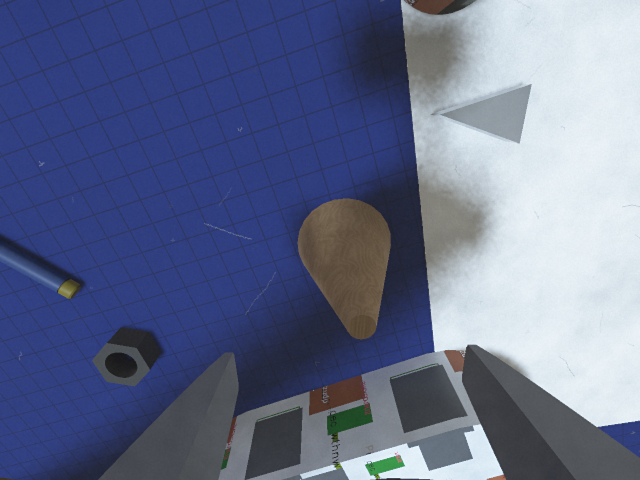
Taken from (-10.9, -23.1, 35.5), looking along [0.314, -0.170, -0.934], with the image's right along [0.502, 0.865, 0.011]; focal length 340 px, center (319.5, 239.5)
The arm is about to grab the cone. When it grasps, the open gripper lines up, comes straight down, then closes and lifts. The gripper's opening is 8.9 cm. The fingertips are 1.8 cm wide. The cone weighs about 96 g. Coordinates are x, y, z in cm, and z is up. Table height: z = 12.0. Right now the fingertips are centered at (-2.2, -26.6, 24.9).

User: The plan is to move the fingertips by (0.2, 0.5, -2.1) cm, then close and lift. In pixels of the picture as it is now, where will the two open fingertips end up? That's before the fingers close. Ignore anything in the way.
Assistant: (258, 335) and (456, 329)

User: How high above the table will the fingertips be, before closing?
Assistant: 10.8 cm

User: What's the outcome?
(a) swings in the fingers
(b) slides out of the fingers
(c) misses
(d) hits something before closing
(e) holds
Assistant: c

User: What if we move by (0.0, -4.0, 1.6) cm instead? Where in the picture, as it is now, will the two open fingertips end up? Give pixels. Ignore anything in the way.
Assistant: (138, 444) and (379, 436)

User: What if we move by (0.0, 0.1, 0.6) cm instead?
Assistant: (235, 379) and (472, 371)
